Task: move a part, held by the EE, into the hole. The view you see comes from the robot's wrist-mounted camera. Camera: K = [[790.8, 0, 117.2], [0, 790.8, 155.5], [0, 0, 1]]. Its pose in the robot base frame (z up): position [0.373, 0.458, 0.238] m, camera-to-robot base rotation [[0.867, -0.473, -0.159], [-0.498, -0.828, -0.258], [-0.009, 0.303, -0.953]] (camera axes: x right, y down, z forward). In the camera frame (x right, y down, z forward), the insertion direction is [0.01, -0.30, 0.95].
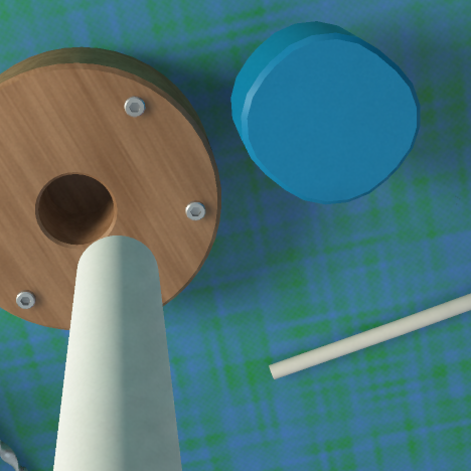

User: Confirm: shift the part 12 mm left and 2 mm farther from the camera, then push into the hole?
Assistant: Yes. It's already straight, so go ahead.
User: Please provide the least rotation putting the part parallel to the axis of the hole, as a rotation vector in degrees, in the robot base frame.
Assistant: [1, -1, 0]
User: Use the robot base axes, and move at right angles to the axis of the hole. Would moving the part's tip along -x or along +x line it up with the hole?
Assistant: -x
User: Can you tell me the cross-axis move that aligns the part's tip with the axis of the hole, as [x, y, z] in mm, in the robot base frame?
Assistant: [-10.9, 5.7, 0.0]
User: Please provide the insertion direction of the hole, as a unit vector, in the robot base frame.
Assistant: [0.00, 0.00, -1.00]
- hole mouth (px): [76, 211]
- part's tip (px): [117, 273]
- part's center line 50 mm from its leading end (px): [117, 393]
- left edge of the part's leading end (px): [77, 269]
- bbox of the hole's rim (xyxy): [38, 175, 113, 245]
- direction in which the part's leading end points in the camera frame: [0.00, -0.28, 0.96]
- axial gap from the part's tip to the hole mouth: 41 mm
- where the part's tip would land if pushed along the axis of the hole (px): [119, 209]
